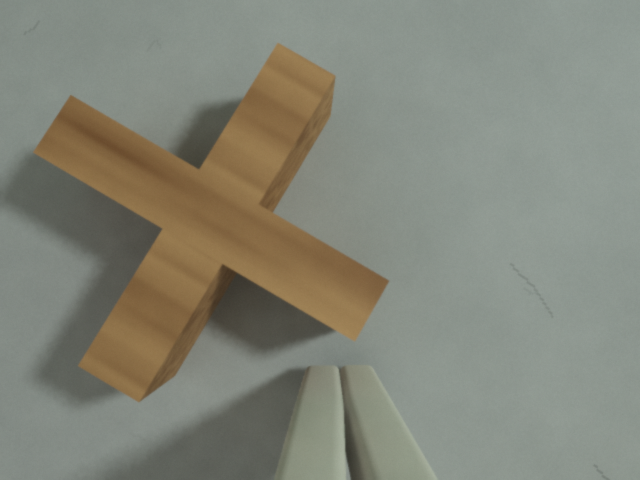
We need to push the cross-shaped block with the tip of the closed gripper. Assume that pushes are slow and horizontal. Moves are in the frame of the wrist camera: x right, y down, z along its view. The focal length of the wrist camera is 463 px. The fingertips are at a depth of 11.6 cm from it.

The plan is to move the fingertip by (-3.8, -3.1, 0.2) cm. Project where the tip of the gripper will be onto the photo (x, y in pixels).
(187, 266)

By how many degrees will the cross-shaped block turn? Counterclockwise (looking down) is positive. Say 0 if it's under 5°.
-20
